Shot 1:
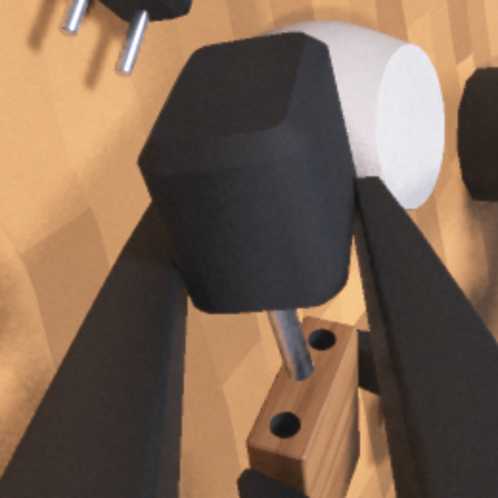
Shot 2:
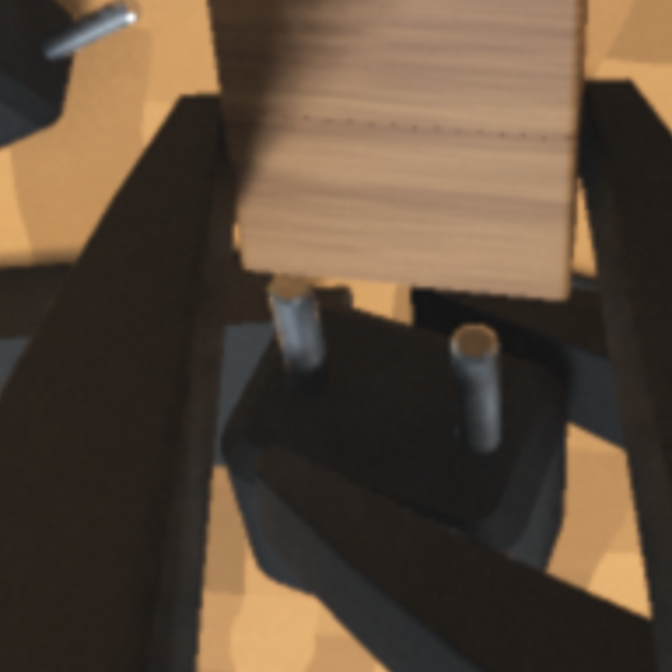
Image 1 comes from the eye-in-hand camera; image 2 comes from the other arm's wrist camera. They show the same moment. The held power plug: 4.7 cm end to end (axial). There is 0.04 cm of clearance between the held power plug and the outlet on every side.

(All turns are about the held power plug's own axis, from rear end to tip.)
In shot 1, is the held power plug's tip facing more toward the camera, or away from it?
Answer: Away
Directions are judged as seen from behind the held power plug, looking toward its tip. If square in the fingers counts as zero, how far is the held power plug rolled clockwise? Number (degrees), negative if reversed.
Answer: +10
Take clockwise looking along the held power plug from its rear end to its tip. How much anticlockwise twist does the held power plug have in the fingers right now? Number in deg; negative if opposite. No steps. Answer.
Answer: -10
